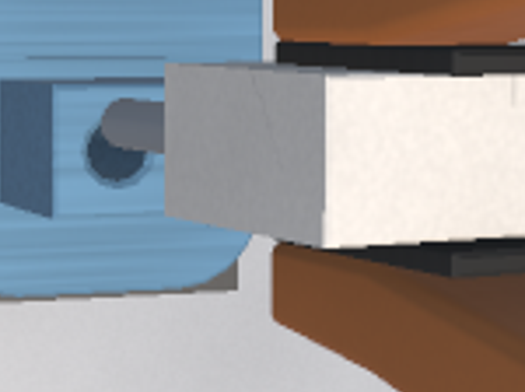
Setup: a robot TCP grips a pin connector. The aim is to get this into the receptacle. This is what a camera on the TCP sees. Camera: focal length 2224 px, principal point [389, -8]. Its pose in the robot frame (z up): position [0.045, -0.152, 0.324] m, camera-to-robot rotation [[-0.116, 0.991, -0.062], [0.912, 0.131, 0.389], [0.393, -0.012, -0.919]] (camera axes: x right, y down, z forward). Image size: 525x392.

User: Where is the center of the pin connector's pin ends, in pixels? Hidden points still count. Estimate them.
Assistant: [180, 121]
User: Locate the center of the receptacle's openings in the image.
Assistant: [178, 149]
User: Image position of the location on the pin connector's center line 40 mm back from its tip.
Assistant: [400, 148]
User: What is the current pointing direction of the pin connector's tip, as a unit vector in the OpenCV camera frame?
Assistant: [-0.53, -0.01, 0.85]
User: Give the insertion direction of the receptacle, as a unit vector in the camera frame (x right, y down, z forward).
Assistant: [-0.39, 0.01, 0.92]
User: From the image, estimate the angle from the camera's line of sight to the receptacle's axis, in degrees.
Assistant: 18°
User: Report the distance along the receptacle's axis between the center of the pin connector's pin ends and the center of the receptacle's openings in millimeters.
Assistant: 2.9 mm
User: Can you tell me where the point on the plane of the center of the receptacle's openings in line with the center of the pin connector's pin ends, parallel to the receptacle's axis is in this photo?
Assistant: [170, 120]
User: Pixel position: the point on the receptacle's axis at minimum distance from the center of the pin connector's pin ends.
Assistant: [187, 150]
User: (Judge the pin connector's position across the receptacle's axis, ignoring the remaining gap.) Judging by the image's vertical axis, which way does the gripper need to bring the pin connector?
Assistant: Down
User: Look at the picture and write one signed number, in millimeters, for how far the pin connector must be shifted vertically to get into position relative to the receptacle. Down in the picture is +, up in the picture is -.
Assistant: +2.7 mm
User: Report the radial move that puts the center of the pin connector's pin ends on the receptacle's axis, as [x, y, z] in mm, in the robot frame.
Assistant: [2.8, 1.1, 0.0]
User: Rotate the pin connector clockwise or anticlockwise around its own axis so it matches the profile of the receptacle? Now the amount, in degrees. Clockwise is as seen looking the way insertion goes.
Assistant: 0°
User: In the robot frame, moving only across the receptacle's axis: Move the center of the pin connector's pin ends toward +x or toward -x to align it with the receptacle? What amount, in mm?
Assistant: +x, 2.8 mm
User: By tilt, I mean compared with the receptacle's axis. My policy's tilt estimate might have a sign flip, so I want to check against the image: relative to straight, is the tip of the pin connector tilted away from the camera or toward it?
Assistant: The tip is tilted toward the camera.
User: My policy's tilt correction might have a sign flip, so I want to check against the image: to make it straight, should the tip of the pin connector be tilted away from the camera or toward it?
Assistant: The tip should be tilted away from the camera.
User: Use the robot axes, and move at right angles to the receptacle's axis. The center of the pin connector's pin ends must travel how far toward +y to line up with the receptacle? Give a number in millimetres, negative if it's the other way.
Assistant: 1.1
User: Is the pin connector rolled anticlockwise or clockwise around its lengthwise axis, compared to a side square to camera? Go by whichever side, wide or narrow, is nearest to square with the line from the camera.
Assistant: Anticlockwise
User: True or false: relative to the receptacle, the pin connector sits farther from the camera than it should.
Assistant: False
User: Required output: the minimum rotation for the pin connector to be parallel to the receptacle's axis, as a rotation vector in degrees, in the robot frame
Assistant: [9, 0, 0]
